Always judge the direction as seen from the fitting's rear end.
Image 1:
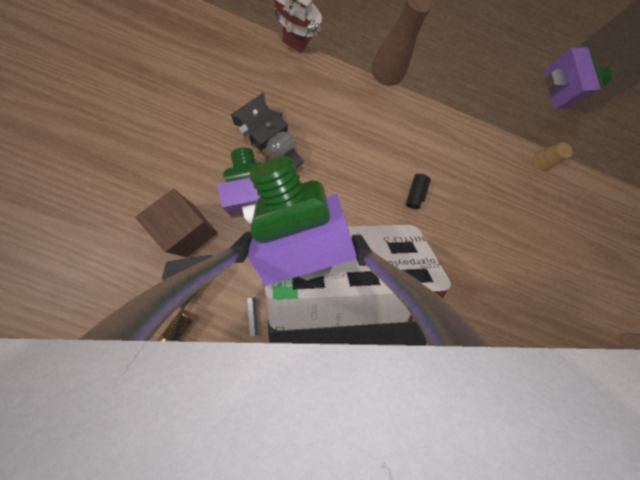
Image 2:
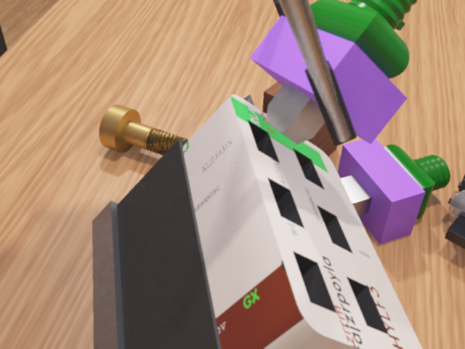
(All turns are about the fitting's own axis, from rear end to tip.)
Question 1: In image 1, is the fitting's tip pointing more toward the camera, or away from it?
away
